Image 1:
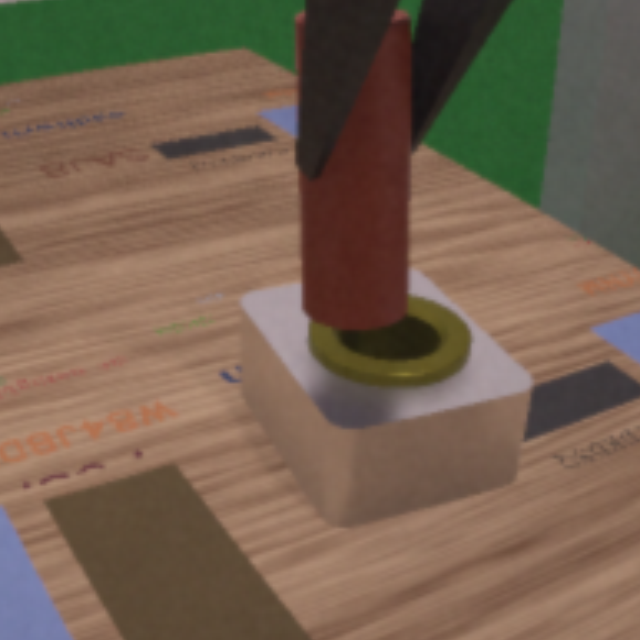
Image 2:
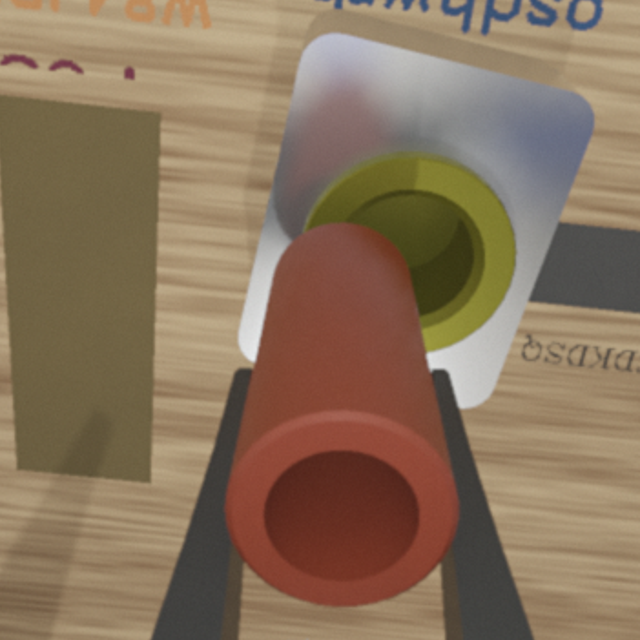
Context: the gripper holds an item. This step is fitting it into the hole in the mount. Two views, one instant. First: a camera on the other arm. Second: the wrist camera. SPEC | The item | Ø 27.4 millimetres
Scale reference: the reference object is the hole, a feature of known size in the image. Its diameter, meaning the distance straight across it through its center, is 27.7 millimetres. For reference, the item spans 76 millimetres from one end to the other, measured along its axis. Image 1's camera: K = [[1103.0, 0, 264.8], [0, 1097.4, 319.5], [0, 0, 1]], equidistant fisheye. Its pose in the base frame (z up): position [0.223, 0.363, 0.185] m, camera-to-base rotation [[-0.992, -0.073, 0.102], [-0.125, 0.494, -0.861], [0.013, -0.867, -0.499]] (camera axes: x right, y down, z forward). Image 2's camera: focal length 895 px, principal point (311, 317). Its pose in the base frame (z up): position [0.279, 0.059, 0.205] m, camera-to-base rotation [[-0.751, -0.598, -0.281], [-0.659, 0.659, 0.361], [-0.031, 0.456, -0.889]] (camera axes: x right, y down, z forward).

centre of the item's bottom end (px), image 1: (355, 306)
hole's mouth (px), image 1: (390, 329)
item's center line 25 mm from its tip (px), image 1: (354, 215)
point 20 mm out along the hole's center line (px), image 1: (395, 264)
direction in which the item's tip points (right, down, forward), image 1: [0.04, 0.90, 0.44]
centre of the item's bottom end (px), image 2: (341, 290)
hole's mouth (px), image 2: (407, 262)
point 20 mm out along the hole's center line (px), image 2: (414, 306)
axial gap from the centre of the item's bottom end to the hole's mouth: 12 mm
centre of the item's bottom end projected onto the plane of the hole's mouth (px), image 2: (341, 265)
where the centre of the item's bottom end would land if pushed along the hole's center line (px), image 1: (352, 345)
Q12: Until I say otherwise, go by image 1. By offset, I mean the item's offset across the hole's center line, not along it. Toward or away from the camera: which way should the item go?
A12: Away from the camera
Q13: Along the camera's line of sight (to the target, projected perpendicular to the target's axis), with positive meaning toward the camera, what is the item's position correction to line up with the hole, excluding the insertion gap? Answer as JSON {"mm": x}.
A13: {"mm": -10}
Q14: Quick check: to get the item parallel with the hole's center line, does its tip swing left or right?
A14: left
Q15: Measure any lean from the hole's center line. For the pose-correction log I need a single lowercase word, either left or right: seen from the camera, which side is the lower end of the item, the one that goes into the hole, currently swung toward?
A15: right
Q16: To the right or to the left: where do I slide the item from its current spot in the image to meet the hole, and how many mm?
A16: To the right, 10 mm
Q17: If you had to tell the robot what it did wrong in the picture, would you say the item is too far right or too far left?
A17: I'd say it's too far left.
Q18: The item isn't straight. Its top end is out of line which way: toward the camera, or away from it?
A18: away
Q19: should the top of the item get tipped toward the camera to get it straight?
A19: yes
